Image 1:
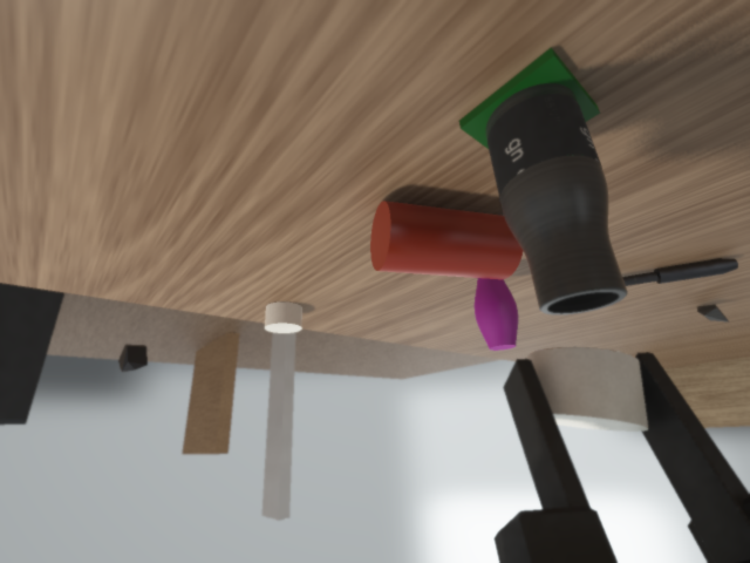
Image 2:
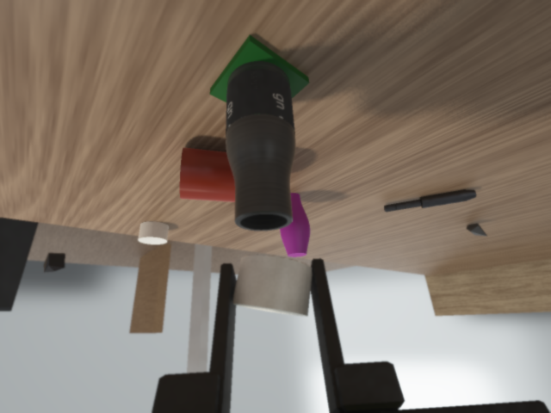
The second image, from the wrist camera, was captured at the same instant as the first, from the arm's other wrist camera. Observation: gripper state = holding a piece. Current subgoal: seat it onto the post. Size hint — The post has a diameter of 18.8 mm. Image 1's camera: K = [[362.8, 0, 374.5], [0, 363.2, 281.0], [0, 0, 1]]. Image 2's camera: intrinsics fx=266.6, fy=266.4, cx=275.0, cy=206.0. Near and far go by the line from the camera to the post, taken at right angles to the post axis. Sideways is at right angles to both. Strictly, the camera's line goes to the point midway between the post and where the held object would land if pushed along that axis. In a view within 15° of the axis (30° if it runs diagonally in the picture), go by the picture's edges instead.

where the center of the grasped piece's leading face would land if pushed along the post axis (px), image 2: (275, 234)
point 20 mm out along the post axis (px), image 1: (606, 390)
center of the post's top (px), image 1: (581, 303)
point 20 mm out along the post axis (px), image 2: (266, 286)
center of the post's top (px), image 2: (263, 222)
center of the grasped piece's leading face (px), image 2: (276, 264)
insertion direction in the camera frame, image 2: [-0.05, -0.92, 0.39]
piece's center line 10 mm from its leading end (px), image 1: (582, 399)
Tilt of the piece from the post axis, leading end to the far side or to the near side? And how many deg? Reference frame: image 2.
far side, 1°
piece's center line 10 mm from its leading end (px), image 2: (272, 293)
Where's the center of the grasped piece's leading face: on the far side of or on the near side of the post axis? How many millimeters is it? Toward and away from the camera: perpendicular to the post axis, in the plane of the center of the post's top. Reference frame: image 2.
far side, 13.8 mm
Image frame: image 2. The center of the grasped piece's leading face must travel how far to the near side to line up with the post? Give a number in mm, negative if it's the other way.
13.8
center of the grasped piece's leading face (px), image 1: (579, 360)
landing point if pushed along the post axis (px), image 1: (568, 319)
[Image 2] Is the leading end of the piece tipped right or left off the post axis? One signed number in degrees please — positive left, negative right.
-12
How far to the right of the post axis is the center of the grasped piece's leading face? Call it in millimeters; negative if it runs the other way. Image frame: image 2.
3.7
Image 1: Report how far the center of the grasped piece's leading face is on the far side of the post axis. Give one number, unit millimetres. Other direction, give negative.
13.7
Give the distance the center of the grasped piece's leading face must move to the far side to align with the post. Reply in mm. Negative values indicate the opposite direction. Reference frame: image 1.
-13.7
